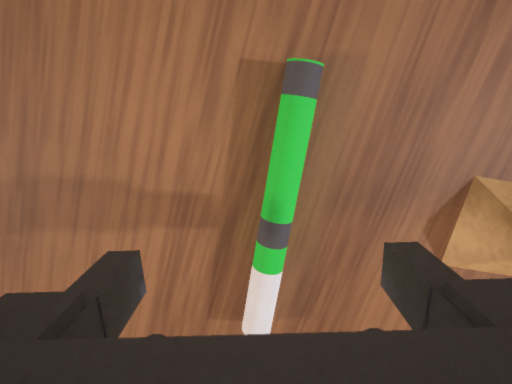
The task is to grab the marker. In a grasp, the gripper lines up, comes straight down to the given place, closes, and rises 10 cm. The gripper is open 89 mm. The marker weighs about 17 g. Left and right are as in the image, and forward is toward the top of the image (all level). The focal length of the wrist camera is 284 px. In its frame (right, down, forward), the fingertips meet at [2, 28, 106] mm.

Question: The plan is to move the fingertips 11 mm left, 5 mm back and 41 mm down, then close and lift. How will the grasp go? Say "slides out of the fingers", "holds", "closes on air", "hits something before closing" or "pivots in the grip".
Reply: holds
